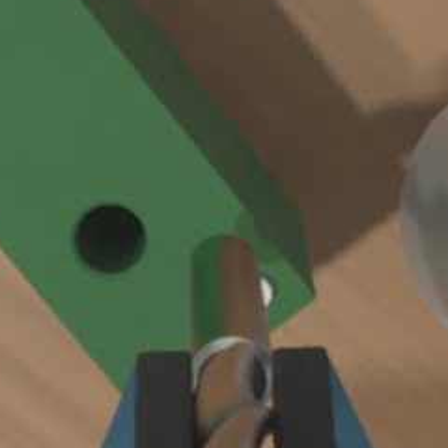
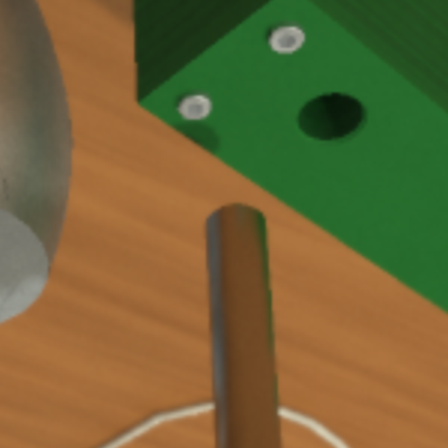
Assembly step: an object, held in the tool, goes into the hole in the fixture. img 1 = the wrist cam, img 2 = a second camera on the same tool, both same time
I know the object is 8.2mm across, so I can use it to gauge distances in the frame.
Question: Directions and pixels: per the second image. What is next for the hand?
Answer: Shift the object 14.0 mm right. Then push it straight in.
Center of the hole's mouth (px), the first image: (110, 240)
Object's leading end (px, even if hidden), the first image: (223, 266)
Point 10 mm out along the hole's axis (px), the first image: (106, 259)
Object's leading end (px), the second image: (235, 219)
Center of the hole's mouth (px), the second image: (330, 120)
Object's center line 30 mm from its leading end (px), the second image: (246, 410)
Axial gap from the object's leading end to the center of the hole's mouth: 15.0 mm
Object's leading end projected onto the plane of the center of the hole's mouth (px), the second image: (228, 134)
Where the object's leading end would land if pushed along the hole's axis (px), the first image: (222, 237)
